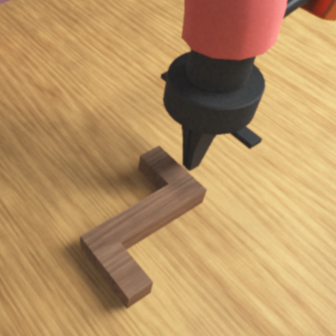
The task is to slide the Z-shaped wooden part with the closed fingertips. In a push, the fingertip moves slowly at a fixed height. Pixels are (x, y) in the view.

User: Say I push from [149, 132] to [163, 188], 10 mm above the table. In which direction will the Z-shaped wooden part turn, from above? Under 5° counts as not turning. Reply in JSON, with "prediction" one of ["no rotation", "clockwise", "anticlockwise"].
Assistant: {"prediction": "clockwise"}
